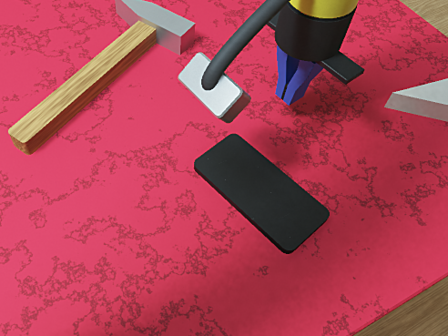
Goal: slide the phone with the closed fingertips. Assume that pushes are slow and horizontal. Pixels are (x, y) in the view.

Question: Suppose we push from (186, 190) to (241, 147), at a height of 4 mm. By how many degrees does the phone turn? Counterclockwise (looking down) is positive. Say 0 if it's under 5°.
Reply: -43
